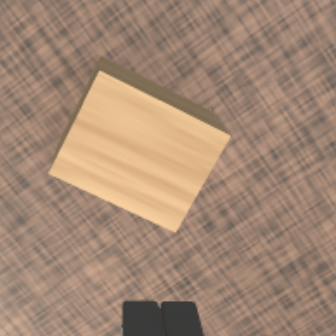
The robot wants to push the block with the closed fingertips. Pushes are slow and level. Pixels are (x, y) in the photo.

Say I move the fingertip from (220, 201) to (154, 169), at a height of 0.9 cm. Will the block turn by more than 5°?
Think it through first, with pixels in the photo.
In the photo, it goes mostly left.
The center of mass is at (136, 140). Projected to the push's height, it's at (135, 134).
The push's line passes below the center of mass.
Pushing left, below the center of mass, turns it clockwise.
Answer: Yes
